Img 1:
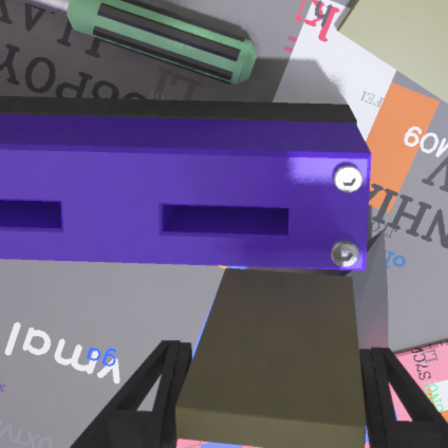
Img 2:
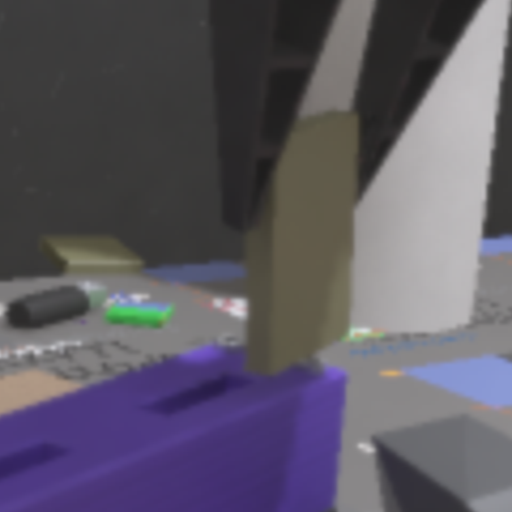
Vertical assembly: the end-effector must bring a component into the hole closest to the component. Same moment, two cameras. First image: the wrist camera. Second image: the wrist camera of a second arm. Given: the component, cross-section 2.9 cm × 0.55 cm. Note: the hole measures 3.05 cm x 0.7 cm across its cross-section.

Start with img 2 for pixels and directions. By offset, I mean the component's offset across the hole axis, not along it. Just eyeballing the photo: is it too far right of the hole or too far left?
It's too far right.

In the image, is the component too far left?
No

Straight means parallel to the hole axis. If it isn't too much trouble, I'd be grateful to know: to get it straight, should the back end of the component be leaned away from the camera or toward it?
Away

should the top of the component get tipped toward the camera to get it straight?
no

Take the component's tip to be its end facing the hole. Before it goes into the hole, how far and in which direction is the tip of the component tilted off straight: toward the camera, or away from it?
3.4° away from the camera

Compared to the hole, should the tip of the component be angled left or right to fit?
Left.

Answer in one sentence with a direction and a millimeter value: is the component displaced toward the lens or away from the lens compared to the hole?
It is displaced 7.2 mm away from the lens.

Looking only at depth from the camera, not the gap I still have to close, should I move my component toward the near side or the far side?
Toward the near side.
